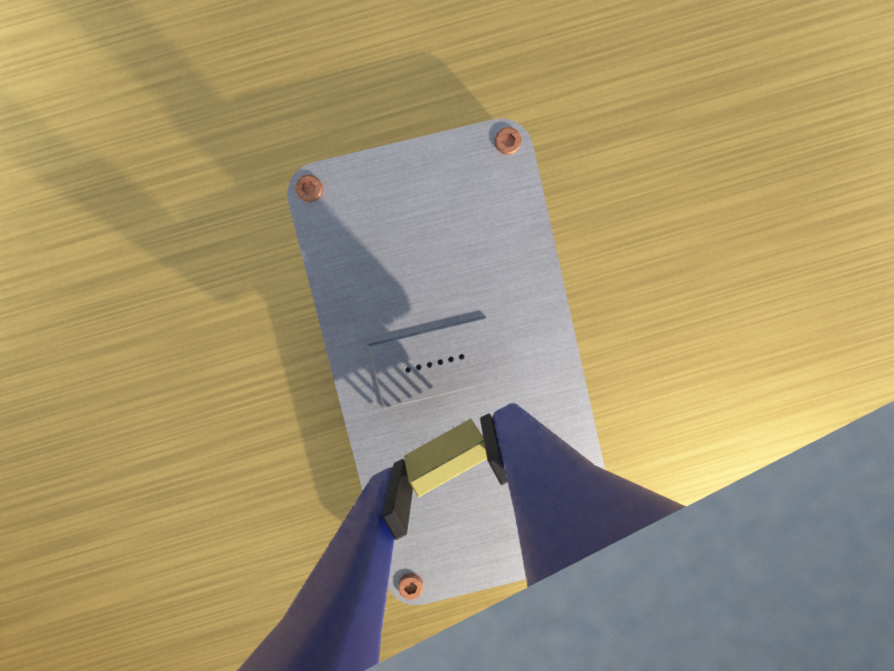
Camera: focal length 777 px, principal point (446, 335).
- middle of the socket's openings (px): (434, 363)

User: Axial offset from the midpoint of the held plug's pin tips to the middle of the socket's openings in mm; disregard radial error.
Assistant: Unclear when looking along the axis: about 0 to 16 mm. A look from the side would help.
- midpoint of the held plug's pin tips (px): (437, 435)

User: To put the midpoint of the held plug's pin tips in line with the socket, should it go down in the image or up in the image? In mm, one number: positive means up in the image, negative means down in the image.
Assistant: 15

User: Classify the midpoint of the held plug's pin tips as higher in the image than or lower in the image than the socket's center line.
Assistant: lower
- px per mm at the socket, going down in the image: 4.3
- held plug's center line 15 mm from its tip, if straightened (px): (440, 452)

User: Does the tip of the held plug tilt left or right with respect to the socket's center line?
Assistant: left

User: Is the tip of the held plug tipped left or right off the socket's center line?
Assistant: left
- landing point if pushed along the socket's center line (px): (436, 428)

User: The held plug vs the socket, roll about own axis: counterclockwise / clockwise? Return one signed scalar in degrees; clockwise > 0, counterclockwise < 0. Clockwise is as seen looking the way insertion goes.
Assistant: -15

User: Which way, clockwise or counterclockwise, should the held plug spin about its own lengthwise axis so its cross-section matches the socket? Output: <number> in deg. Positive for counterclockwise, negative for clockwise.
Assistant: -15
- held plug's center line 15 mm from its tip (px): (444, 452)
